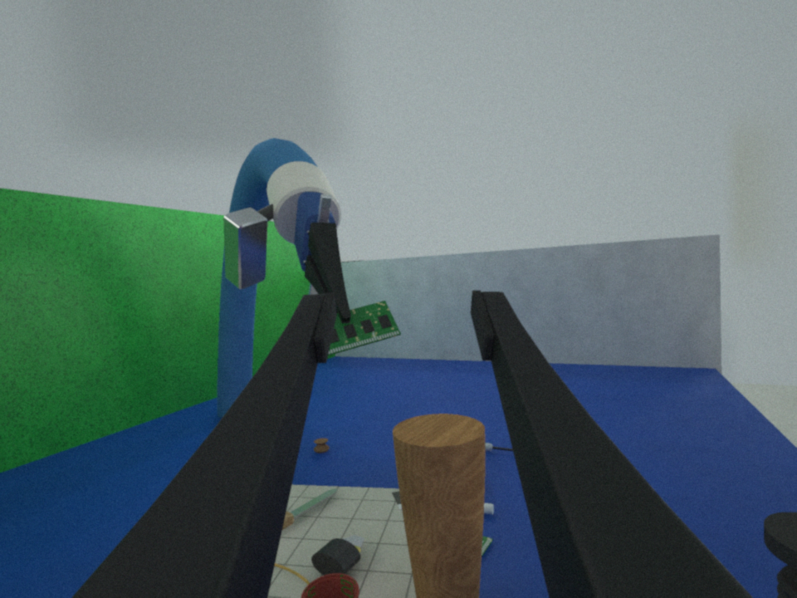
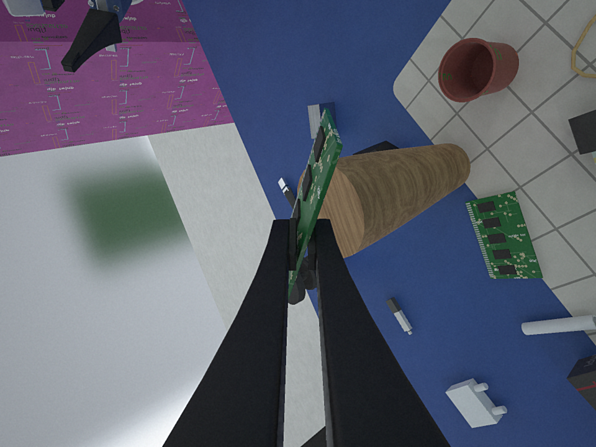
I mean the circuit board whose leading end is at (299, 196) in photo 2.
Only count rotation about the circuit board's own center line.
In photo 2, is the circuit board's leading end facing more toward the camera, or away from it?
Away
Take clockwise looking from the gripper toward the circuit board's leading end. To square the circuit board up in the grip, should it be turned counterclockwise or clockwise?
Counterclockwise
